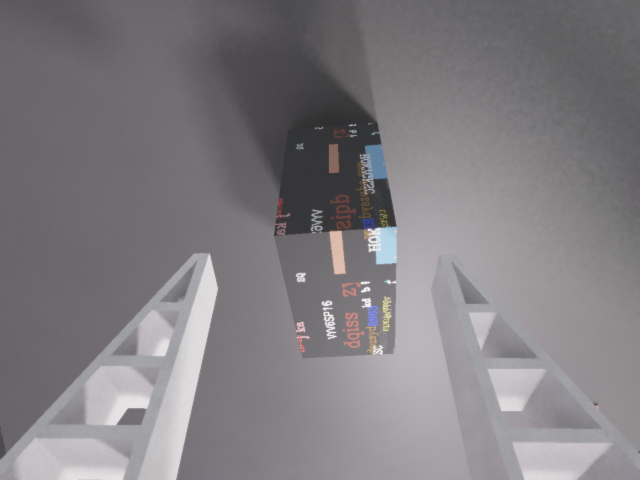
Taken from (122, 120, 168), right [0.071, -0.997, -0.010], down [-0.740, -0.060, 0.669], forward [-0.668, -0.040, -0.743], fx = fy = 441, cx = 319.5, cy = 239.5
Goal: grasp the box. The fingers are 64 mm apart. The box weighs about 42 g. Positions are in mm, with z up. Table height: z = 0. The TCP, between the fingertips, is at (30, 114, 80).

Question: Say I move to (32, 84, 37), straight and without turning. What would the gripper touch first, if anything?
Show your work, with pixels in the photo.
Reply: Path of the gripper's tip: (324, 272) to (405, 188)
Height above the table: 80 mm to 37 mm
After 30 mm, a finger hits the box at (277, 212).
Answer: The box

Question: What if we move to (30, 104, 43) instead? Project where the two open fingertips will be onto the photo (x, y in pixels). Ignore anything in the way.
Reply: (260, 197) and (442, 198)

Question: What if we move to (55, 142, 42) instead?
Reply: (137, 123) and (342, 124)

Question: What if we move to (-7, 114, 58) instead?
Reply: (233, 297) and (400, 298)

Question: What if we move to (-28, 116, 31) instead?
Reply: (239, 282) and (378, 283)

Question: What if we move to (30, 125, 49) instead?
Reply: (195, 204) and (383, 204)

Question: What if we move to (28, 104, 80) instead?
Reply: (248, 278) and (466, 279)

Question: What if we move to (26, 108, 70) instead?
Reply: (237, 259) and (442, 260)

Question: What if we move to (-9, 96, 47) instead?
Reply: (280, 281) and (438, 282)
